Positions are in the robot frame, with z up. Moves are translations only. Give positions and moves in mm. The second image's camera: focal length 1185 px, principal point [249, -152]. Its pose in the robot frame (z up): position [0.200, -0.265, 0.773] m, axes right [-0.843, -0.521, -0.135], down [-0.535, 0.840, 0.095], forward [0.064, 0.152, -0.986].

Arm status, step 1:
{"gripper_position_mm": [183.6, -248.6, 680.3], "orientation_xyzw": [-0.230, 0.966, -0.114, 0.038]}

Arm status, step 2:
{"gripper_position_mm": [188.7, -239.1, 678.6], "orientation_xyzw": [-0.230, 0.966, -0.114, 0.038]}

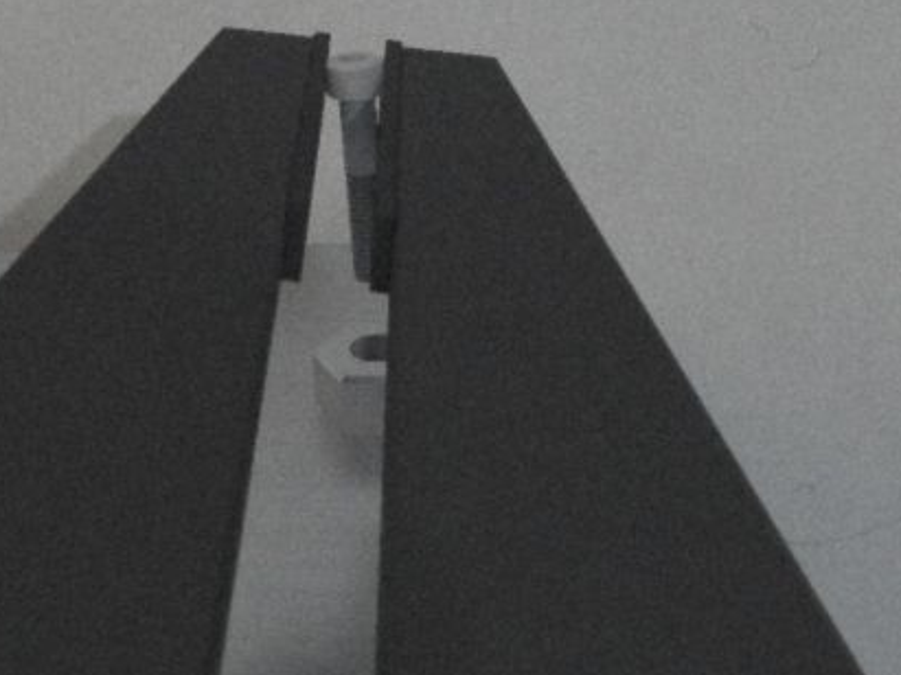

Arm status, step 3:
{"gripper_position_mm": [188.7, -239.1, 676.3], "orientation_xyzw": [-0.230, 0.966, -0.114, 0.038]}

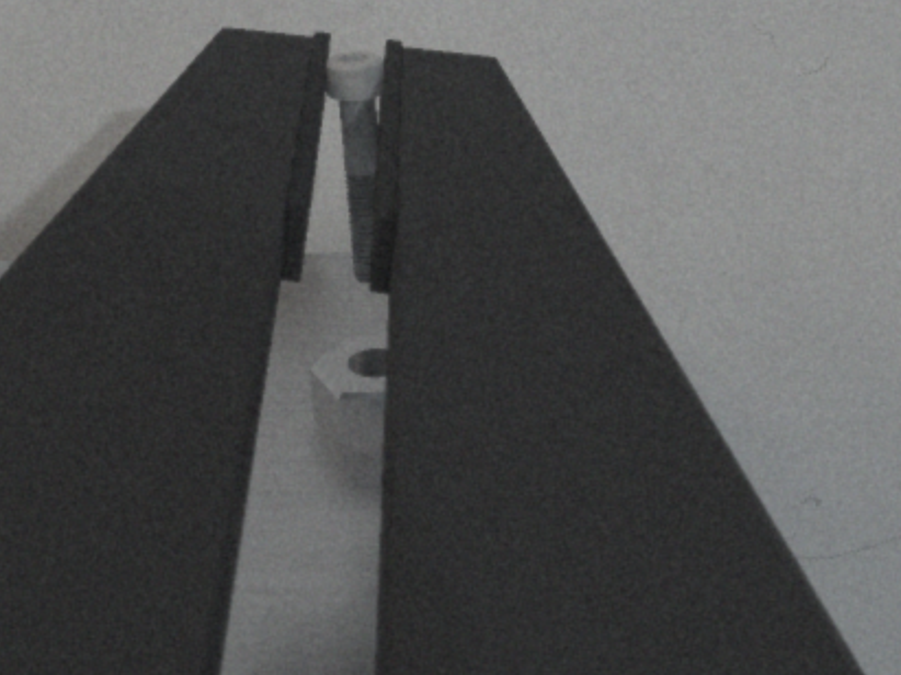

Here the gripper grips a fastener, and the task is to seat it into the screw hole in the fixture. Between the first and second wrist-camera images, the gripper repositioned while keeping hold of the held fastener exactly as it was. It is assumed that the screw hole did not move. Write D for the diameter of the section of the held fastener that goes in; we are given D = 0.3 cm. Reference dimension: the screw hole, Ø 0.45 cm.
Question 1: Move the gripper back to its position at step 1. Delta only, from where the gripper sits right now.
[-5.1, -9.5, 4.0]

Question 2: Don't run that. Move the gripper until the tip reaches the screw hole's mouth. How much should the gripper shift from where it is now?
[-3.9, 5.7, 0.5]

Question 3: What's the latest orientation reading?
[-0.230, 0.966, -0.114, 0.038]
